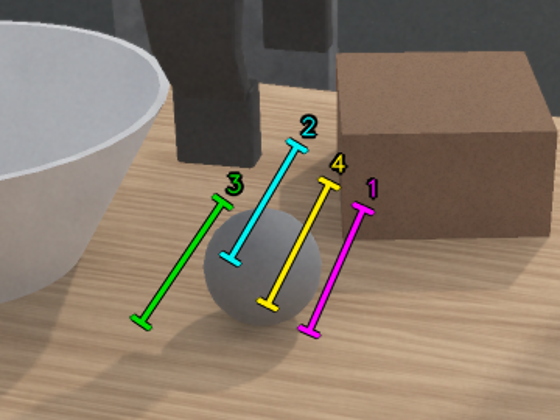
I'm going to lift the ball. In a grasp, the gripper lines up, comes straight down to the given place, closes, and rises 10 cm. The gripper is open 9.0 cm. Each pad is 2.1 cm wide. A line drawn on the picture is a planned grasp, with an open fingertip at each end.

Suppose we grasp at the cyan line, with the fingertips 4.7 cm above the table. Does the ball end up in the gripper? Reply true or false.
false
